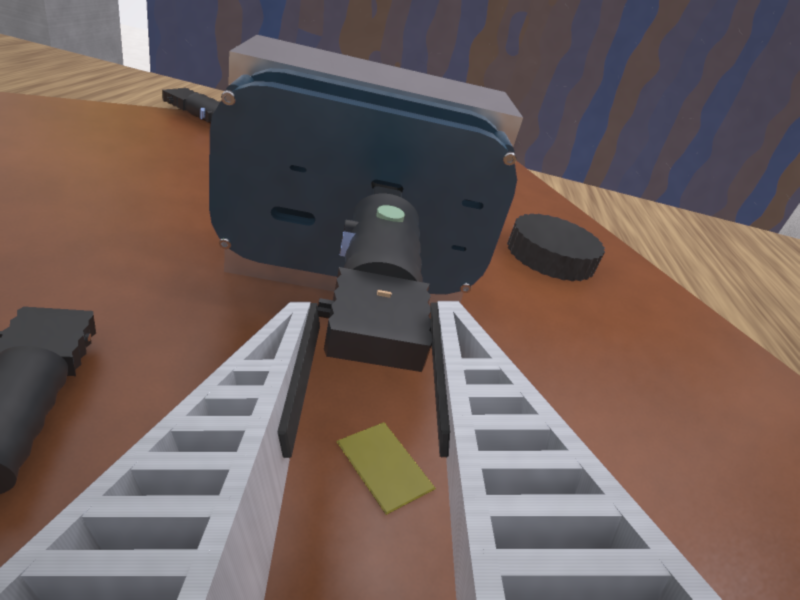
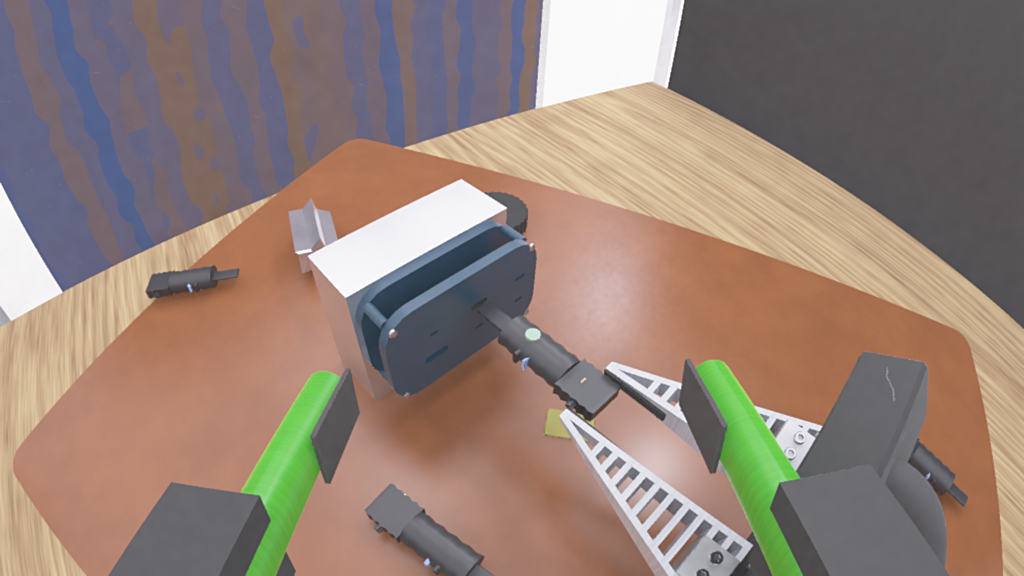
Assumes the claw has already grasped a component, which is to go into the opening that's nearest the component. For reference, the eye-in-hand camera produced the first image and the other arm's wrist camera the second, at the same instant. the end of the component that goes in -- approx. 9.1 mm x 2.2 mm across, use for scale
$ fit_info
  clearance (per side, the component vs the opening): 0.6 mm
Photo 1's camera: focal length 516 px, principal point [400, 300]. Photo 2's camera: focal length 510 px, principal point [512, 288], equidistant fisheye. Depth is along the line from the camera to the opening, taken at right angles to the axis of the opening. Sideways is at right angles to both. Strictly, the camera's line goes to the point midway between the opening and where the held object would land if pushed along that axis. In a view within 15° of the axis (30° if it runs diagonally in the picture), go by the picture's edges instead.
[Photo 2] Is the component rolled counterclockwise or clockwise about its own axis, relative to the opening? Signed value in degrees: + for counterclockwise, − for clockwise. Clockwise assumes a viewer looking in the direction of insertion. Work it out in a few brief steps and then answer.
Across its leading end, its midline runs from [477, 311] to [490, 302]
Matched to the opening, that would run from [477, 311] to [490, 302]
So it's rolled about 0°
Answer: 0

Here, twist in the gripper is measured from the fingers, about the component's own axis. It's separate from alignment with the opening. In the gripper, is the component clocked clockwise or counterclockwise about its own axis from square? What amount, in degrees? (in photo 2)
13 deg clockwise

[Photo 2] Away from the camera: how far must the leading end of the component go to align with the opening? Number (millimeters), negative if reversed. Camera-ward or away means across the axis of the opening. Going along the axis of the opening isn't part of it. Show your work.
Photo 2: leading end at [483, 307], opening at [479, 303]
Photo 1: leading end at [387, 191], opening at [387, 186]
Let g be the gap along the axis, d the offset away from photo 2's camera, and s the offset downward in photo 2
s ≈ -0.1 mm
In photo 2 it looks 2.7 mm out along the axis: 0.86 g + 0.51 d = 2.7
In photo 1 it looks 1.4 mm out along the axis: 0.38 g + 0.84 d + 0.38 s = 1.4
Solving: g = 2.9 mm, d = 0.4 mm
Answer: -0.4

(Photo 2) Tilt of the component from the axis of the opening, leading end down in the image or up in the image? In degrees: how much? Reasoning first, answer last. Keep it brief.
Leading end at [483, 307]
50 mm back along its center line: [560, 368]
If it were straight, that would be at [560, 368]
The difference has a component of 0.0 px up in the image
At about 2.27 px/mm, that's 0.0 / 2.27 = 0.0 mm
Its rear end leans asin(0.0 / 50) = 0° that way
Answer: 0 deg

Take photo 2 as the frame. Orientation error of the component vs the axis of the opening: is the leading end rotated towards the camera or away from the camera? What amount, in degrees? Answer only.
0 deg

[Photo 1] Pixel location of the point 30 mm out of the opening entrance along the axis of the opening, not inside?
[384, 230]

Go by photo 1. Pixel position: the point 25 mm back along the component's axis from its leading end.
[385, 227]

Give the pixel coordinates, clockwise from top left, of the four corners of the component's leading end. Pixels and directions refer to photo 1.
[374, 185], [401, 191], [400, 197], [373, 192]

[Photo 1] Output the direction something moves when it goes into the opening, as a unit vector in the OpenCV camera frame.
[0.00, -0.56, 0.83]

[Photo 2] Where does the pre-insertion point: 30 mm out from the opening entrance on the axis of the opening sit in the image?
[523, 339]

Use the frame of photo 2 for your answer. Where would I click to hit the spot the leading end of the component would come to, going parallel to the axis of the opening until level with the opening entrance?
[479, 303]

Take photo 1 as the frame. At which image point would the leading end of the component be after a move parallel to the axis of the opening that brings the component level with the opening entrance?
[388, 188]
